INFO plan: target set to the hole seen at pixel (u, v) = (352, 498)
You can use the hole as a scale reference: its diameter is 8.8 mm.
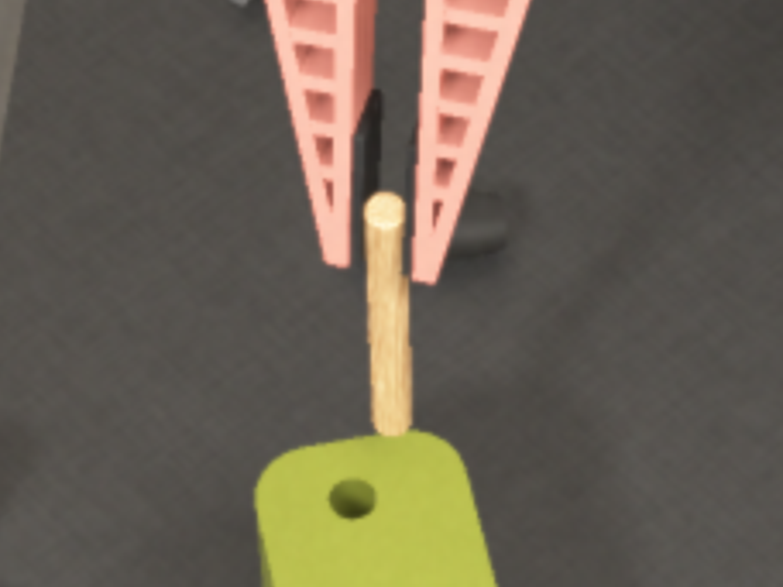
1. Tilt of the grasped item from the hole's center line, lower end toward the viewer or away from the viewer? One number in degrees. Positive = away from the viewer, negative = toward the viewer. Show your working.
If it were straight, the grasped item would be seen about 34° from end-on
It's seen about 28° from end-on
Its top leans 34 - 28 = 6° toward the viewer, so its lower end points away from the viewer
Final answer: 6
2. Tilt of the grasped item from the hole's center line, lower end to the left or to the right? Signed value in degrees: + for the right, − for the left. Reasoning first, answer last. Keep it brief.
Lower end at [392, 421]
50 mm back along its center line: [387, 280]
If it were straight, that would be at [389, 256]
The difference has a component of 2.6 px to the left
At about 5.92 px/mm, that's 2.6 / 5.92 = 0.4 mm
Its top leans asin(0.4 / 50) = 0° that way
Final answer: 0
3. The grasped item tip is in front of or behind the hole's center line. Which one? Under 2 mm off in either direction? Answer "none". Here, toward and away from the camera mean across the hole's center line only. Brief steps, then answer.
Lower end at [392, 421], hole at [352, 498]
Gap along the axis ≈ 6.9 mm
Pushed straight in, it lands at [392, 441]
Its miss has a component of 56.1 px away from the viewer
Scale that way ≈ 4.58 px/mm
Offset = 56.1 / 4.58 = 12.2 mm
Final answer: behind
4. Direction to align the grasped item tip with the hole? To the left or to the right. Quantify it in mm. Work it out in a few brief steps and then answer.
Lower end at [392, 421], hole at [352, 498]
Gap along the axis ≈ 6.9 mm
Pushed straight in, it lands at [392, 441]
Its miss has a component of 41.0 px to the right
Scale that way ≈ 5.46 px/mm
Offset = 41.0 / 5.46 = 7.5 mm
Final answer: 7.5 mm left
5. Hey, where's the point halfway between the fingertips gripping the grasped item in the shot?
[389, 247]
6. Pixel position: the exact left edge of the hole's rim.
[328, 499]
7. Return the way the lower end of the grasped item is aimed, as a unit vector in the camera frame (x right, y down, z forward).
[0.03, 0.47, 0.88]
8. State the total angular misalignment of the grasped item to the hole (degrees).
5
